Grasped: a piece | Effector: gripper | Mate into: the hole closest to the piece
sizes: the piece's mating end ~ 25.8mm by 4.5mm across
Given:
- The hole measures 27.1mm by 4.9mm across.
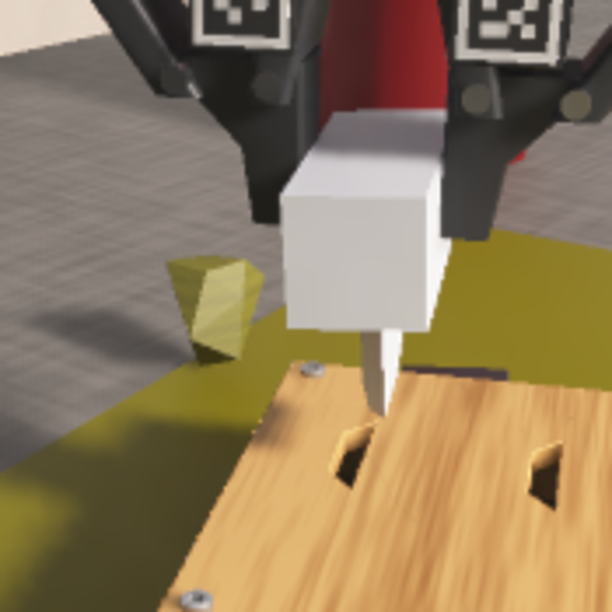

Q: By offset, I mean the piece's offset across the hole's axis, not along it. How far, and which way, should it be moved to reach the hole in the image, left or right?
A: 5.2 mm left
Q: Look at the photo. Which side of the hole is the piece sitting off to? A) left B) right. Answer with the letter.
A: B
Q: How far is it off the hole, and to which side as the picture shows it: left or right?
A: 5.2 mm to the right
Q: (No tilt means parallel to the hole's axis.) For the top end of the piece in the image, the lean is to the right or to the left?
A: left
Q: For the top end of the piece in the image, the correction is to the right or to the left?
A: right
